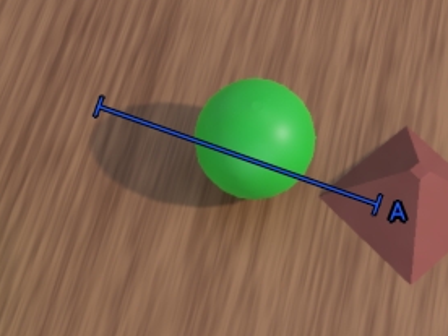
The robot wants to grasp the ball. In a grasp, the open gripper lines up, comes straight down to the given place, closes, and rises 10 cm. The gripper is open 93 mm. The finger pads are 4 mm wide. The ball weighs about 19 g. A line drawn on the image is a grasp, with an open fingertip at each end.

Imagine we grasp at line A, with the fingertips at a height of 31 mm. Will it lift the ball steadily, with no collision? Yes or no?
No
